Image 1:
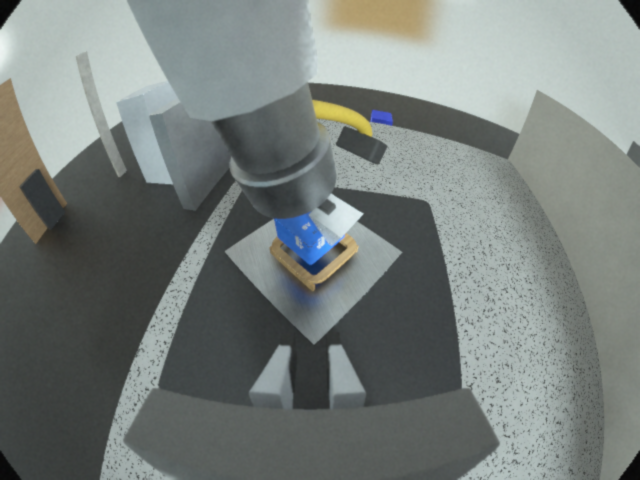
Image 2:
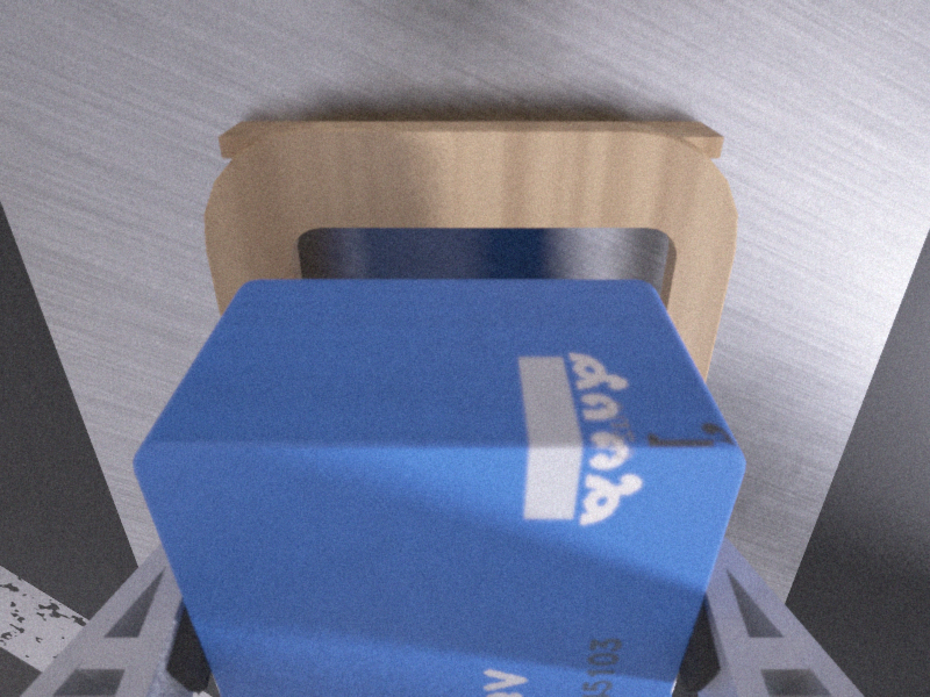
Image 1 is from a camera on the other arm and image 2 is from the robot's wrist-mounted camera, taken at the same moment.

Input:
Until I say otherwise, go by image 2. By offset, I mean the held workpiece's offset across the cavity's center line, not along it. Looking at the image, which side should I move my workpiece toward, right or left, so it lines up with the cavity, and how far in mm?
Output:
Right, 5.1 mm
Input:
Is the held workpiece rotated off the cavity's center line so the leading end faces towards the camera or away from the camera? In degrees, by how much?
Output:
3° towards
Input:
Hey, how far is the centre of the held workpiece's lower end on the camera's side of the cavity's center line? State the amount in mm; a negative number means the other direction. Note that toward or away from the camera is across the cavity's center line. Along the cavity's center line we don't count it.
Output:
0.1
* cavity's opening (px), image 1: (313, 246)
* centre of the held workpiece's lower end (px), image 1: (310, 236)
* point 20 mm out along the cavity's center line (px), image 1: (314, 234)
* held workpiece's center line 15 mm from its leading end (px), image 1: (310, 227)
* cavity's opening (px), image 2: (481, 391)
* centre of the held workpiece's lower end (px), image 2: (449, 440)
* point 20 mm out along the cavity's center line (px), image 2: (484, 471)
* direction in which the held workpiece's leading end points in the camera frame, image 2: [0.00, -0.55, 0.84]
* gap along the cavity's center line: 13.2 mm
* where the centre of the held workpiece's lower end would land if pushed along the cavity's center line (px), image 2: (451, 390)
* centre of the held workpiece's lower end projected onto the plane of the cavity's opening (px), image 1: (310, 243)
